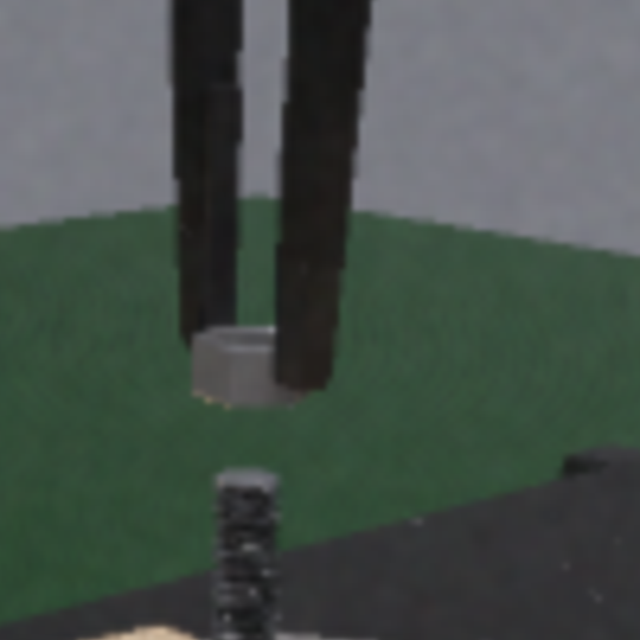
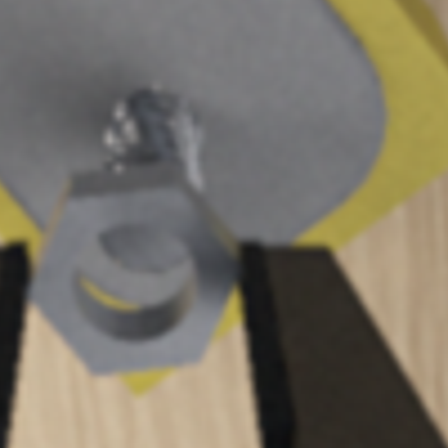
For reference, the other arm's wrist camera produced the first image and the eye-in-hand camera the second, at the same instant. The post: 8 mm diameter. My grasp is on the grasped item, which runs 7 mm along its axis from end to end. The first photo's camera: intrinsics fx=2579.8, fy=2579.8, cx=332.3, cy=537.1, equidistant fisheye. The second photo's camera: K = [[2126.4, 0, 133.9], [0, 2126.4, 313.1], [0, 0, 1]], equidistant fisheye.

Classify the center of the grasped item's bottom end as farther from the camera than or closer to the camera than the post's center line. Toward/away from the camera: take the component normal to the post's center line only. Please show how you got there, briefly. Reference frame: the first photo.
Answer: The first photo: leading end at (252, 393), post at (246, 477)
The second photo: leading end at (134, 252), post at (148, 226)
Let g be the gap along the axis, d the offset away from the first photo's camera, and s the offset to the right in the first photo
s ≈ 0.6 mm
In the first photo it looks 9.9 mm out along the axis: 0.97 g + 0.24 d = 9.9
In the second photo it looks -0.9 mm across the axis (right is positive): -0.88 d + 0.48 s = -0.9
Solving: g = 9.9 mm, d = 1.3 mm
Answer: Farther

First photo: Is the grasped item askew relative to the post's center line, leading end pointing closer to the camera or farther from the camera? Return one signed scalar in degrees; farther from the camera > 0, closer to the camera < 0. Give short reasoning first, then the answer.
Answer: If it were straight, the grasped item would be seen about 78° from end-on
It's seen about 76° from end-on
Its back end leans 78 - 76 = 2° closer to the camera, so its leading end points farther from the camera
Answer: 2
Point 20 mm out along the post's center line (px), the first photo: (248, 311)
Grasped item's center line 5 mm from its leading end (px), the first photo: (254, 352)
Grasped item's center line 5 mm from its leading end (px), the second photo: (134, 274)
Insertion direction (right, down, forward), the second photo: [0.03, -0.34, 0.94]
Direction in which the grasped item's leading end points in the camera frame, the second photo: [-0.01, -0.34, 0.94]
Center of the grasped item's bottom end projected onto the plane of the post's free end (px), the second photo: (137, 211)
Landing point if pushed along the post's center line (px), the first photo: (251, 474)

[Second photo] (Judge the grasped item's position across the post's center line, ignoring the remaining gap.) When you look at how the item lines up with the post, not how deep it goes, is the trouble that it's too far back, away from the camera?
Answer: No

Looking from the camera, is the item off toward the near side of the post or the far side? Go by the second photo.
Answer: Near side
